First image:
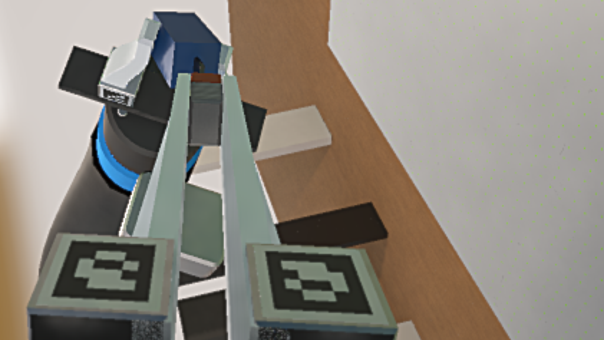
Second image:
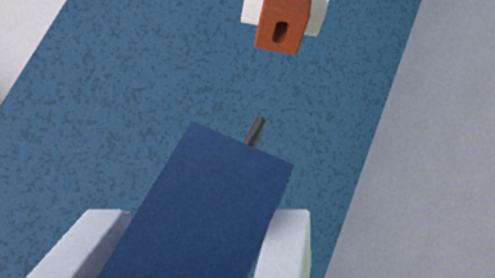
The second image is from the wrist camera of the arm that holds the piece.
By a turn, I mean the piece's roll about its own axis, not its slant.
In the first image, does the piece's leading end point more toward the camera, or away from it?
Toward
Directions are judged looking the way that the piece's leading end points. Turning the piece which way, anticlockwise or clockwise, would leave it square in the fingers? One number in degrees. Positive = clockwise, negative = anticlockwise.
-13
